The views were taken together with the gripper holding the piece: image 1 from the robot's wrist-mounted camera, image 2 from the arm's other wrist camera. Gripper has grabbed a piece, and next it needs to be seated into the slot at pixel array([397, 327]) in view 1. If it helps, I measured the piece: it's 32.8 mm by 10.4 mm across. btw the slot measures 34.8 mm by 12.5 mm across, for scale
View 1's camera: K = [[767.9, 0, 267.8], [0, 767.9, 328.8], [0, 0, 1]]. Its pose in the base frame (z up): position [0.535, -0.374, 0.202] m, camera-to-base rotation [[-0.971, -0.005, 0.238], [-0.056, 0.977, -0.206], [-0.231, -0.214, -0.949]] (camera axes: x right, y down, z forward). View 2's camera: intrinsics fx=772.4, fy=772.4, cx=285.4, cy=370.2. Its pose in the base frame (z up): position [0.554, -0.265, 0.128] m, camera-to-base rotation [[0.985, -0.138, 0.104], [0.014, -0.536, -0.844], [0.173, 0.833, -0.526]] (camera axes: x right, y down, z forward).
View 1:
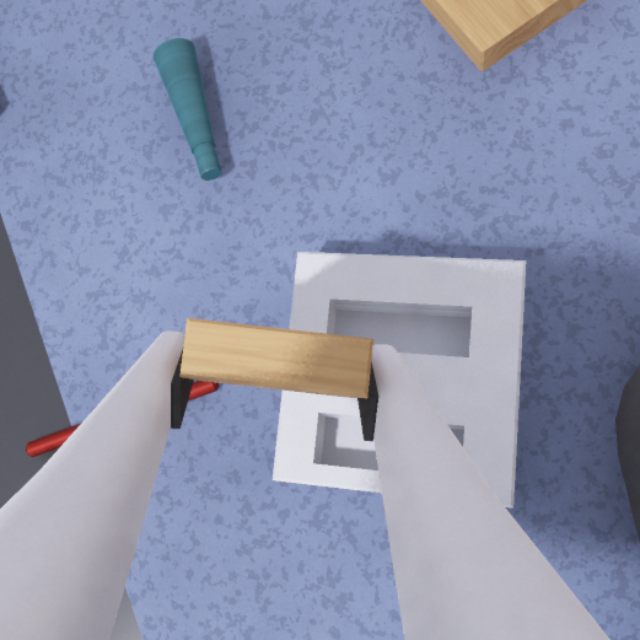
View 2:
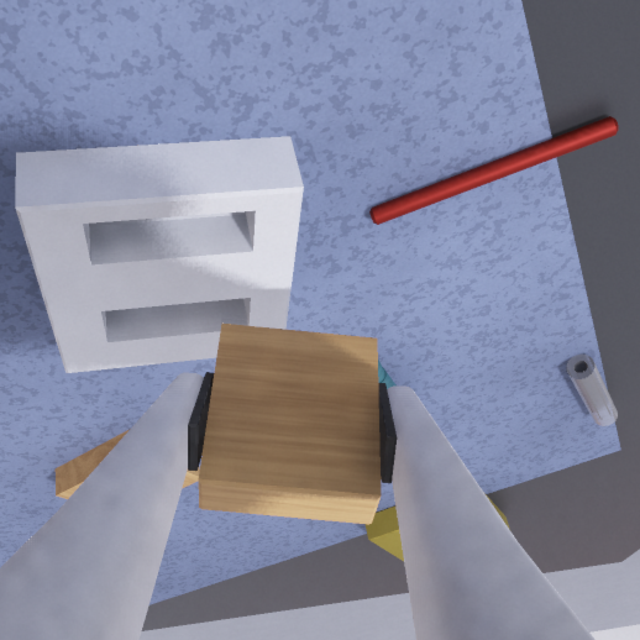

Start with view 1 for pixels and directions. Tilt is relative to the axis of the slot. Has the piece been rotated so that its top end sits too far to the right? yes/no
yes
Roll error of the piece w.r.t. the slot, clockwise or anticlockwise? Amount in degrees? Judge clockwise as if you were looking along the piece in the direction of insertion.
1° clockwise
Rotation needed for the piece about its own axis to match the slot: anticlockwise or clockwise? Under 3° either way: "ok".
ok
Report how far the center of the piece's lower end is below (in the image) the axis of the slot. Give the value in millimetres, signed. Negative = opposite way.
+12.1
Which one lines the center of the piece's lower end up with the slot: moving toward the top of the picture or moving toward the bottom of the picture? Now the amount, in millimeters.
12.1 mm up
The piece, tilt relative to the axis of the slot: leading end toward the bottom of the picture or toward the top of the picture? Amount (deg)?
8° up
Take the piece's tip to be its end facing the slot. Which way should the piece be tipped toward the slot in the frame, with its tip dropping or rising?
dropping
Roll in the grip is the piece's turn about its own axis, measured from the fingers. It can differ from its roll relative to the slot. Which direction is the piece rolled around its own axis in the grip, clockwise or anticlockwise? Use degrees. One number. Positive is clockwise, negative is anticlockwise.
+3
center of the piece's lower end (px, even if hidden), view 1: [276, 366]
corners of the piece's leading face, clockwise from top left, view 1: [209, 337], [348, 353], [344, 394], [204, 378]
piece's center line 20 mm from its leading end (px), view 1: [276, 362]
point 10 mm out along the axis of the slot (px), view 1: [394, 318]
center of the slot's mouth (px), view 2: [178, 320]
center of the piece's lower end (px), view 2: [297, 344]
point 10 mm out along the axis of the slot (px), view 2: [182, 354]
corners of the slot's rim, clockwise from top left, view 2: [101, 311], [250, 297], [248, 328], [107, 342]
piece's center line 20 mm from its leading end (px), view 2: [292, 420]
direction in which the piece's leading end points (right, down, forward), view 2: [0.06, -0.77, 0.64]
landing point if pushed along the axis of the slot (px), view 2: [281, 270]
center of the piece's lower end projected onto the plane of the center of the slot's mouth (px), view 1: [294, 380]
